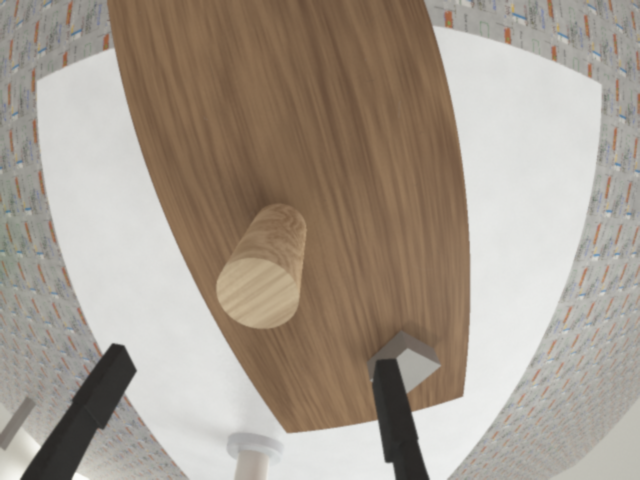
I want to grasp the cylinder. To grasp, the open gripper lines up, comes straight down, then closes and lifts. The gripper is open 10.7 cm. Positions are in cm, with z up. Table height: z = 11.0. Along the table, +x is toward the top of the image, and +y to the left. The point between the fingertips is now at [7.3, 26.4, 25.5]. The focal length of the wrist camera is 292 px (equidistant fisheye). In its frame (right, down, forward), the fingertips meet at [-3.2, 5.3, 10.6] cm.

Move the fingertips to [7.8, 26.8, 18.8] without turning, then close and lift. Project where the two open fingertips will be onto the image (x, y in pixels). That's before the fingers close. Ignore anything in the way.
[175, 277] and [349, 279]

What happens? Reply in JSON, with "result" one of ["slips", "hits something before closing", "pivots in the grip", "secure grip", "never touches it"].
{"result": "secure grip"}
